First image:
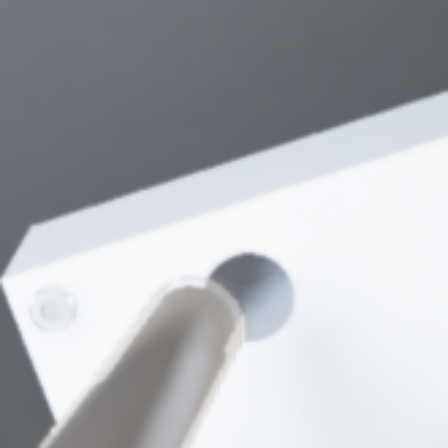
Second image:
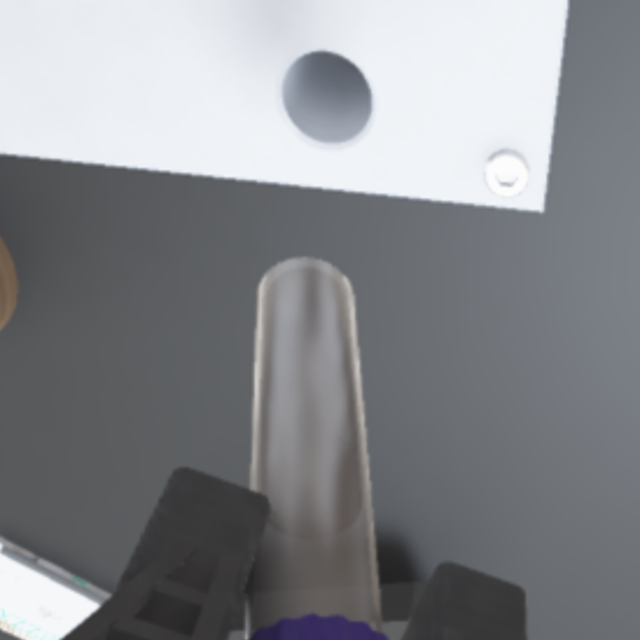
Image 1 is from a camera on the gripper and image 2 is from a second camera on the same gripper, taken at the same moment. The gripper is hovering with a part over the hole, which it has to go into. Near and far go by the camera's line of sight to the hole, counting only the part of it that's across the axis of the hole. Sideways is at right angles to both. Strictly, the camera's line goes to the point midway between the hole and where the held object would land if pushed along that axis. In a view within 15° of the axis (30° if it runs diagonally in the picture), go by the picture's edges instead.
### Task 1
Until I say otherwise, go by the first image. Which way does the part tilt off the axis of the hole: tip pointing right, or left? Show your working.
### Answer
Tip at (195, 322)
30 mm back along its center line: (124, 440)
If it were straight, that would be at (189, 425)
The difference has a component of 66.3 px left
At about 11.62 px/mm, that's 66.3 / 11.62 = 5.7 mm
Its tail end leans asin(5.7 / 30) = 11° that way, so its tip points right
Answer: Right

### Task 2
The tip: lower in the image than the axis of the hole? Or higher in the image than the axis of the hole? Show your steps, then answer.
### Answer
Tip at (195, 322), hole at (248, 299)
Gap along the axis ≈ 35.9 mm
Pushed straight in, it lands at (200, 241)
Its miss has a component of 57.7 px toward the top of the picture
Scale that way ≈ 7.41 px/mm
Offset = 57.7 / 7.41 = 7.8 mm
Answer: Higher

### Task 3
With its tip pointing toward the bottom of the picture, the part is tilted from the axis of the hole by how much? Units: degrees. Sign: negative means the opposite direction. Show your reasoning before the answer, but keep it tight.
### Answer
Tip at (195, 322)
30 mm back along its center line: (124, 440)
If it were straight, that would be at (189, 425)
The difference has a component of 17.2 px toward the bottom of the picture
At about 10.81 px/mm, that's 17.2 / 10.81 = 1.6 mm
Its tail end leans asin(1.6 / 30) = 3° that way, so its tip points toward the top of the picture
Answer: -3

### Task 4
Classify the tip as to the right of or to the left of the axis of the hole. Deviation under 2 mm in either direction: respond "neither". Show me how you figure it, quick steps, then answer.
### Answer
Tip at (195, 322), hole at (248, 299)
Gap along the axis ≈ 35.9 mm
Pushed straight in, it lands at (200, 241)
Its miss has a component of 48.7 px left
Scale that way ≈ 7.56 px/mm
Offset = 48.7 / 7.56 = 6.4 mm
Answer: Left
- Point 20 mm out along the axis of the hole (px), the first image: (252, 346)
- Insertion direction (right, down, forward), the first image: [0.01, -0.41, 0.91]
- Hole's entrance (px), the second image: (326, 100)
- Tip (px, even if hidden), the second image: (305, 296)
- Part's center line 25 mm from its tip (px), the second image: (309, 423)
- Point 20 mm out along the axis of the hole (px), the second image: (297, 159)
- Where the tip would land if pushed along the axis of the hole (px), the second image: (353, 171)

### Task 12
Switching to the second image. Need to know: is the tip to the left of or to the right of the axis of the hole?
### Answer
Right
